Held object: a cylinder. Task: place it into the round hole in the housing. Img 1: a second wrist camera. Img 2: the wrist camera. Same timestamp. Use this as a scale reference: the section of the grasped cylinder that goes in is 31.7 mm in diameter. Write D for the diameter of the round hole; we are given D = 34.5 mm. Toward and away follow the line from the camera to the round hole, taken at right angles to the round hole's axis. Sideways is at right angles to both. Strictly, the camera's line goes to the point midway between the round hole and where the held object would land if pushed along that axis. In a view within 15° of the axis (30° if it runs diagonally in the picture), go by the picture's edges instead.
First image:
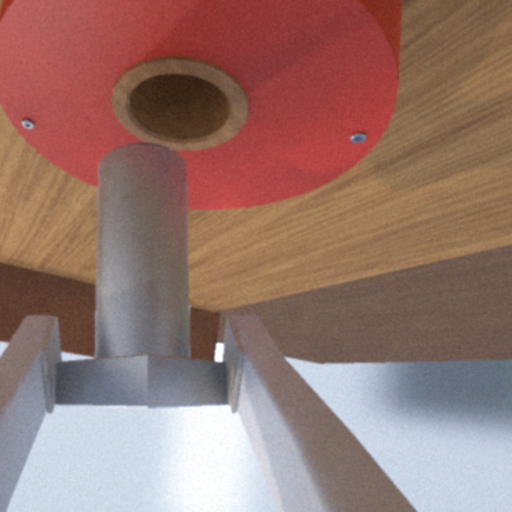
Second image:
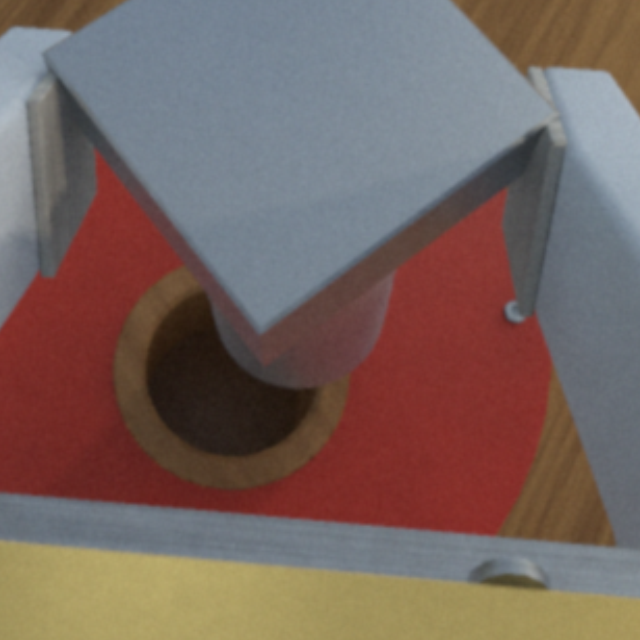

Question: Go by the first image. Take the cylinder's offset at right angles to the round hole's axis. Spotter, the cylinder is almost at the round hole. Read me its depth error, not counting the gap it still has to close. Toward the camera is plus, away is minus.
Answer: -9.5 mm
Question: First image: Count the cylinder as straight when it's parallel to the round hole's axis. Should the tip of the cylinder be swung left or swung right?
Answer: It should be swung right.
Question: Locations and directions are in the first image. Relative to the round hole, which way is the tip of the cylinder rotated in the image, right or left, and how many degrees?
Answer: Left, 7.7 degrees
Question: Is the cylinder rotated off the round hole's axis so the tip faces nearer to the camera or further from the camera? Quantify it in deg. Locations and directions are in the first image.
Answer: 0.0°
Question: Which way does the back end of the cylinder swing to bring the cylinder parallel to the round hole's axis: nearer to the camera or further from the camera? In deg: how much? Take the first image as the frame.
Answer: 0.0°
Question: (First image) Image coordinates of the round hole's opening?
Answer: x=178, y=112
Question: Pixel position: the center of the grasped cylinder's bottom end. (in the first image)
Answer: x=142, y=164
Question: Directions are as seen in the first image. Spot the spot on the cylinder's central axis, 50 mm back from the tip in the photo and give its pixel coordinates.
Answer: x=142, y=300
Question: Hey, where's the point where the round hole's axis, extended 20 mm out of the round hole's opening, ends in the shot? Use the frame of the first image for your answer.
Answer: x=171, y=166
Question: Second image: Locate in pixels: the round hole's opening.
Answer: x=233, y=367
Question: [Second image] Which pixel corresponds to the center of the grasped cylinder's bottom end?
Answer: x=299, y=307
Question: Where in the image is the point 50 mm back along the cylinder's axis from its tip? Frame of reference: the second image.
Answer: x=298, y=203
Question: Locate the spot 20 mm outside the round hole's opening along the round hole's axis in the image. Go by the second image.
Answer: x=241, y=342
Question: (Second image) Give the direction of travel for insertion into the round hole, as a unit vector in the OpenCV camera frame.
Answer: [-0.13, 0.34, 0.93]
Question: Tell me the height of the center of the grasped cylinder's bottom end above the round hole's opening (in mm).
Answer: 15.5 mm
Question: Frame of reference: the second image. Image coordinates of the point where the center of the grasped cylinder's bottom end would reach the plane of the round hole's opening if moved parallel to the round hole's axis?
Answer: x=289, y=329
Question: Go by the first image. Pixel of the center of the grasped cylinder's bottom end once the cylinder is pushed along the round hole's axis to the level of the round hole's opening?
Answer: x=148, y=125
